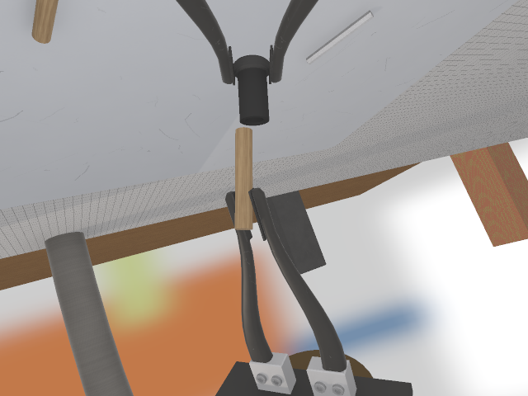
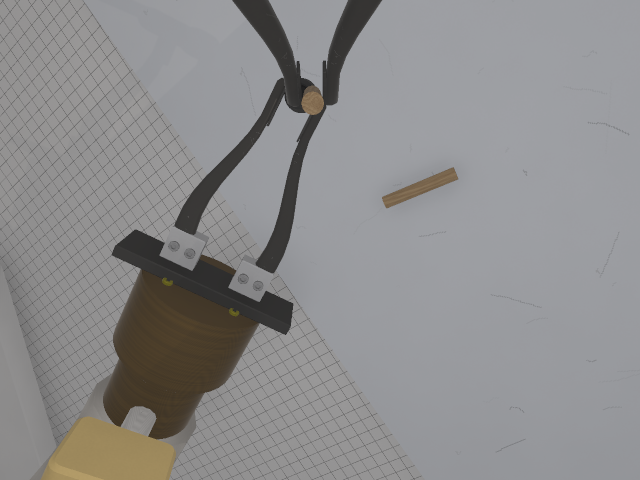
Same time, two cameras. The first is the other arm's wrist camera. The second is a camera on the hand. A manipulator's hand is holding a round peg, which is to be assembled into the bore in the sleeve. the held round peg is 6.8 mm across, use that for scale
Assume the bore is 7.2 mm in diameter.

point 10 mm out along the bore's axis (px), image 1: [255, 145]
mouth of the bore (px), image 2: [299, 94]
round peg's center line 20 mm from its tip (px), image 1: [243, 179]
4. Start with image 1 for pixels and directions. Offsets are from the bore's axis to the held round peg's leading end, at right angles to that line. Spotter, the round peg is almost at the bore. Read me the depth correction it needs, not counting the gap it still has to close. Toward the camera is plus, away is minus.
+2 mm
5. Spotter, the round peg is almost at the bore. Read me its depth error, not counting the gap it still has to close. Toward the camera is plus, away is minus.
-2 mm
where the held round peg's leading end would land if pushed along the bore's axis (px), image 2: [312, 95]
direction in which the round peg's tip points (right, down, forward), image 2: [-0.02, -0.37, 0.93]
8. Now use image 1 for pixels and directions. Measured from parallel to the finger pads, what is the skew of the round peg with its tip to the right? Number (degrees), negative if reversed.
0
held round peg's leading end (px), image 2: [312, 94]
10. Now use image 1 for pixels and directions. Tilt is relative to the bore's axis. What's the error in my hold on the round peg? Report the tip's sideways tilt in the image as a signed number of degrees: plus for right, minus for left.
3°
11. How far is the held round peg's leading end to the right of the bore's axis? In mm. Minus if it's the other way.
-4
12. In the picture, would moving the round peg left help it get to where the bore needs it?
No
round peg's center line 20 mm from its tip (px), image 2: [312, 98]
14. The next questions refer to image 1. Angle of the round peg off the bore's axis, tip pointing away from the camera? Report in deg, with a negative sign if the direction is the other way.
4
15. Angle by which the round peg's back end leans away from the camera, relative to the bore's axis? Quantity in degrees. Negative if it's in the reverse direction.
-4
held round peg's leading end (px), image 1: [243, 130]
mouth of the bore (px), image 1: [254, 121]
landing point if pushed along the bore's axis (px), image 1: [243, 123]
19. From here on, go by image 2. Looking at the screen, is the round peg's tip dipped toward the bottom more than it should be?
No
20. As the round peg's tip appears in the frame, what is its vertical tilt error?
Tip tilted up
